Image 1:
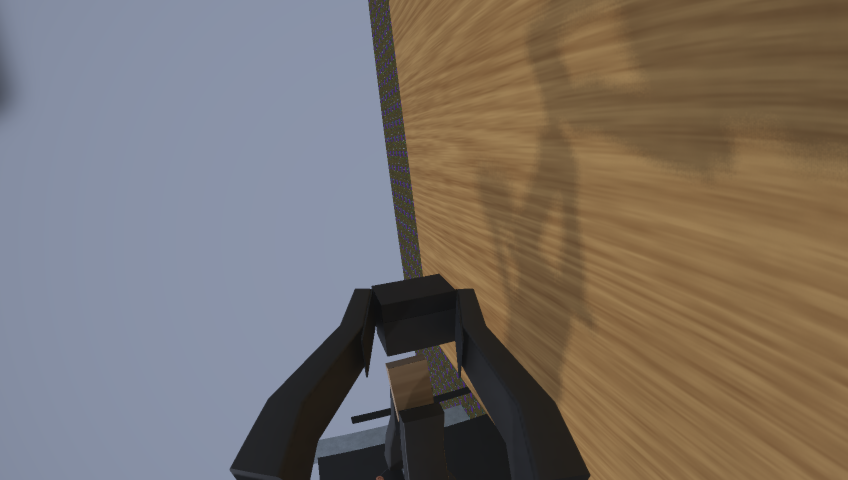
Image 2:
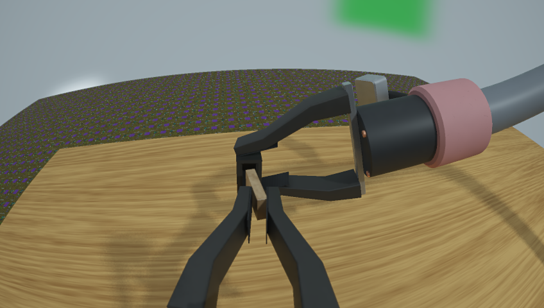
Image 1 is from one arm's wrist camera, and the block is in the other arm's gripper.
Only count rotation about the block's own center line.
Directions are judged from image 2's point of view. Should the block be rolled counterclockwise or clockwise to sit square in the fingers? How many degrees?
1° counterclockwise

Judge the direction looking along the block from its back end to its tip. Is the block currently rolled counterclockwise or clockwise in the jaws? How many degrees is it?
1° clockwise

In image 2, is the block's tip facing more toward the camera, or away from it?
Away
